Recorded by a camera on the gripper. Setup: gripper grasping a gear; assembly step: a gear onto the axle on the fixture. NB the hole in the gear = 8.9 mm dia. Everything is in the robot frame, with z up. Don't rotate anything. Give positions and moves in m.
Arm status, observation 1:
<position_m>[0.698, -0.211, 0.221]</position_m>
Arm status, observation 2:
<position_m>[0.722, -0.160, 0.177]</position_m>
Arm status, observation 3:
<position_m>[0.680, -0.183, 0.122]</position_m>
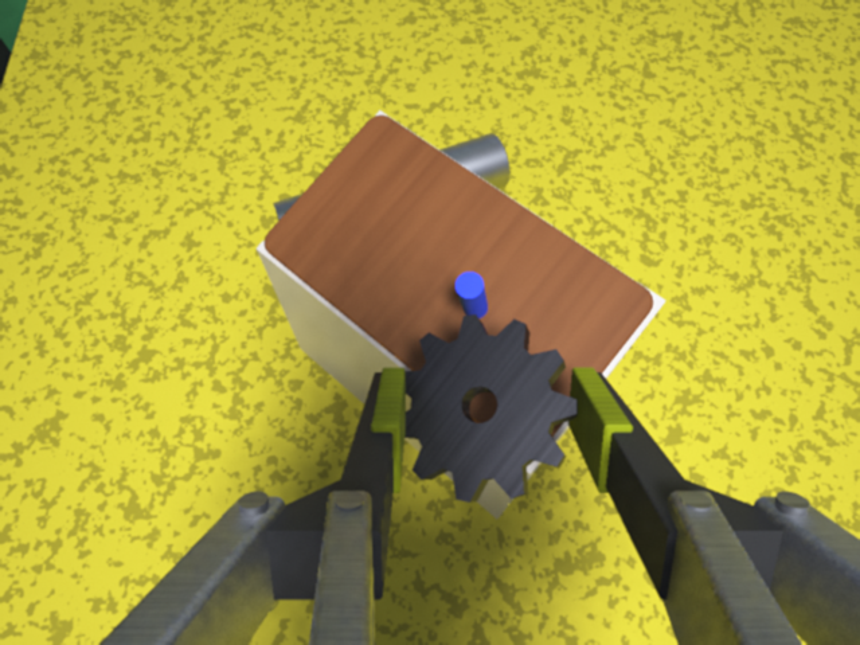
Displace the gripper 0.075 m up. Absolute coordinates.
[0.680, -0.183, 0.197]
